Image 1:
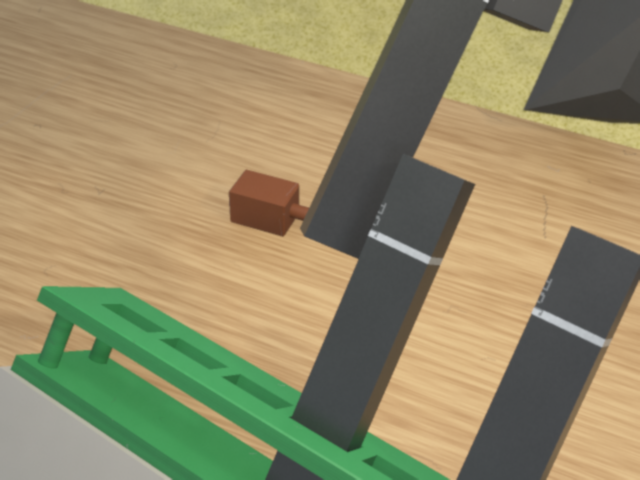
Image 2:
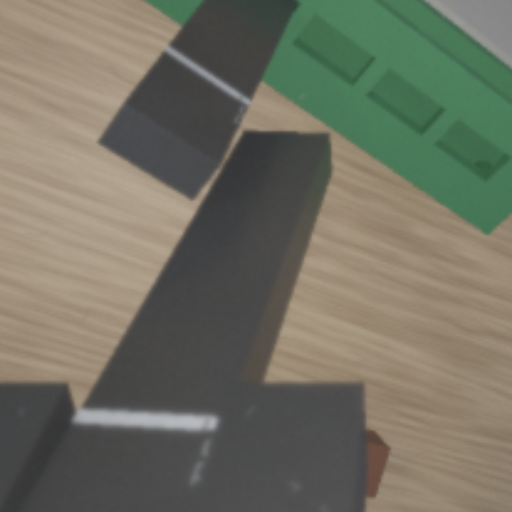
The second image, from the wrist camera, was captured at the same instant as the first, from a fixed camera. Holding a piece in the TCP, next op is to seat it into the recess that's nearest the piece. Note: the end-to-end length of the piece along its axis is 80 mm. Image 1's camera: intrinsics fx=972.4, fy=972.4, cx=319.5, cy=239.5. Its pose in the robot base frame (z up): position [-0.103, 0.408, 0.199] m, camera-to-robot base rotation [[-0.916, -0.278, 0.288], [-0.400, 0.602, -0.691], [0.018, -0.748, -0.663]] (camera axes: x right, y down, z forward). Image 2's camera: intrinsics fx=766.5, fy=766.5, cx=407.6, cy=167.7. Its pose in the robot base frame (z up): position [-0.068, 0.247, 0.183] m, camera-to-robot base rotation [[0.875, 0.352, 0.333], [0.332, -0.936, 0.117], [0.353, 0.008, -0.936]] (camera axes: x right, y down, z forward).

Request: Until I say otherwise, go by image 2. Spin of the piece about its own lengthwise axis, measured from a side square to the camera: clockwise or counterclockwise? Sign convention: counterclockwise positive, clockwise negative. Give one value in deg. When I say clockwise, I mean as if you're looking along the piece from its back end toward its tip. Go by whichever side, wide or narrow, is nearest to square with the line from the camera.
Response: 26
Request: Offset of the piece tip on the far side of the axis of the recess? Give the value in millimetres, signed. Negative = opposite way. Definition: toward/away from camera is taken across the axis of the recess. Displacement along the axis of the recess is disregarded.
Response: 3.3
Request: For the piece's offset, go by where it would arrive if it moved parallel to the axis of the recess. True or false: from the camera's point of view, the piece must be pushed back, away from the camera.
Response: False
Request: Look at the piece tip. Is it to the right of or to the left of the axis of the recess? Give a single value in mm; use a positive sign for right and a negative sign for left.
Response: -2.2
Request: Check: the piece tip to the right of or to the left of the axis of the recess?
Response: left
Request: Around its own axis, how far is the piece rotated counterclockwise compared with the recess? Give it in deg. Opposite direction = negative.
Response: 39
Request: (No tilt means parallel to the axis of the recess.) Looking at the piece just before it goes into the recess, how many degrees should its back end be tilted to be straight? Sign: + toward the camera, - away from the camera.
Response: -2°
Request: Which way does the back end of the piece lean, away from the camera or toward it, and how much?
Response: Toward the camera, 2 degrees.
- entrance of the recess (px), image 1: (257,391)
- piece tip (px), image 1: (331,244)
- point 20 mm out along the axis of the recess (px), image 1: (291,310)
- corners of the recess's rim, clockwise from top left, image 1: (220,376), (240,374), (294,405), (275,409)
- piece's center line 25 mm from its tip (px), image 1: (379,142)
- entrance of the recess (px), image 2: (334,50)
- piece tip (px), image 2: (288,151)
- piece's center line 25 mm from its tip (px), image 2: (251,235)
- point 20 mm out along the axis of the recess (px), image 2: (320,94)
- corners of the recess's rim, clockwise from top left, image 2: (314,13), (376,58), (352,86), (291,43)
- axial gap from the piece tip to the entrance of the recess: 36.6 mm
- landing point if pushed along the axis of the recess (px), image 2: (319,61)
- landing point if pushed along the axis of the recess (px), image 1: (269,391)
